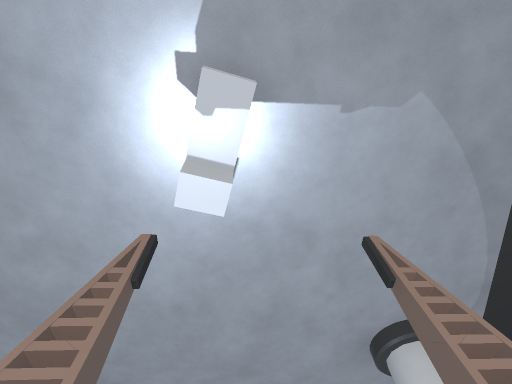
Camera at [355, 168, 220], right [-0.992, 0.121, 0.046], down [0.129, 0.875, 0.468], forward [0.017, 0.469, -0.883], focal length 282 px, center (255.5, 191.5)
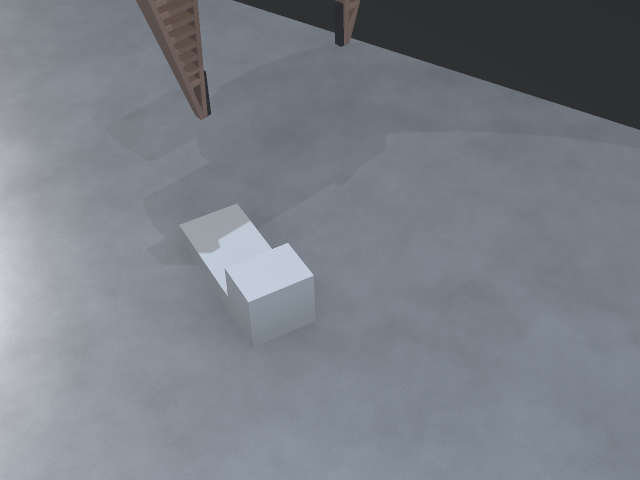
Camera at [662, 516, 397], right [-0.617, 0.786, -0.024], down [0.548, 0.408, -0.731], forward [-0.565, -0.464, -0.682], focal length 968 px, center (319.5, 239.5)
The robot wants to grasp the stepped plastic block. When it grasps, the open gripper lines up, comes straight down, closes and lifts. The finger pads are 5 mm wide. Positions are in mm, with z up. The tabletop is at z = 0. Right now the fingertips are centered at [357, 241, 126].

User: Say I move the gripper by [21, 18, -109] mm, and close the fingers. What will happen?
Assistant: It's held firmly, and lifts cleanly.
